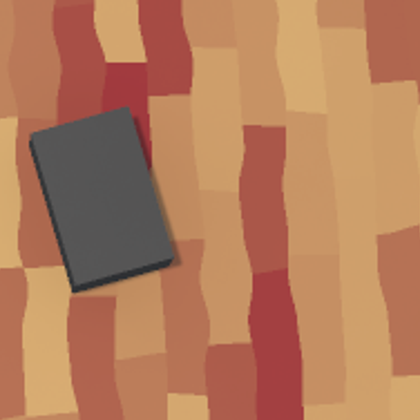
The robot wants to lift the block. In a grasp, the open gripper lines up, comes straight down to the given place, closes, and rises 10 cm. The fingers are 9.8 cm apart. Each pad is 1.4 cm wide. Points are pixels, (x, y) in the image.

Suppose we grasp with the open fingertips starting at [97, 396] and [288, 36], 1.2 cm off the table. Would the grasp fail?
Yes
